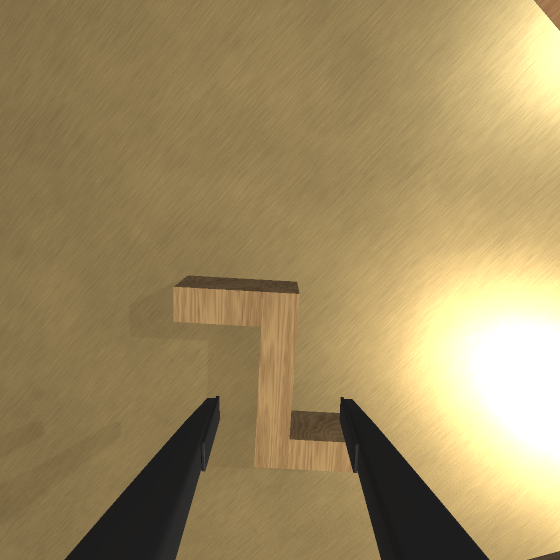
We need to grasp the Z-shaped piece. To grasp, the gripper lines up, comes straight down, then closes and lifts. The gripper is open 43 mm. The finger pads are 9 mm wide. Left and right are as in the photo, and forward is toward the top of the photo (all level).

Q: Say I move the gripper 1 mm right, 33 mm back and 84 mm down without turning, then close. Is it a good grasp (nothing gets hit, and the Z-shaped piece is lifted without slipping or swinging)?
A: Yes.

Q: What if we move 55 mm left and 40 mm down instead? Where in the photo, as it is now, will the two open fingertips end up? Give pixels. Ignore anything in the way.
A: (113, 361) and (207, 362)

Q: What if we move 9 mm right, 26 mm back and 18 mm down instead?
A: (249, 442) and (352, 443)
